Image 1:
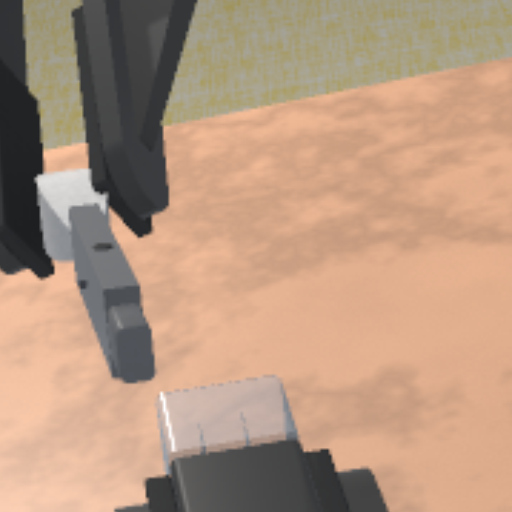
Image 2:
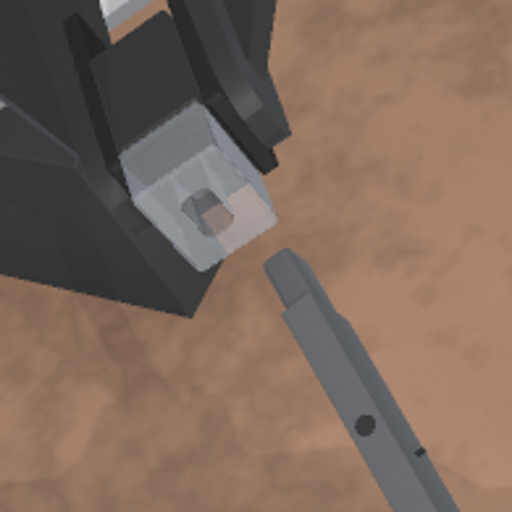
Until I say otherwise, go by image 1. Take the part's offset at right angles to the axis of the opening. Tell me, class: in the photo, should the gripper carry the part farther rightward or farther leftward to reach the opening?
It should carry it farther rightward.

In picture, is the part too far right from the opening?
No

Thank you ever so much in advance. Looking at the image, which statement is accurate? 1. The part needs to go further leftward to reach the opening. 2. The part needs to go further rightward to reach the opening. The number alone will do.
2

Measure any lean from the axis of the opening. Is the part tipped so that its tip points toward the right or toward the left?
Its tip points toward the right.

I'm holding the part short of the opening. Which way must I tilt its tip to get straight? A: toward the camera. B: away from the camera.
B
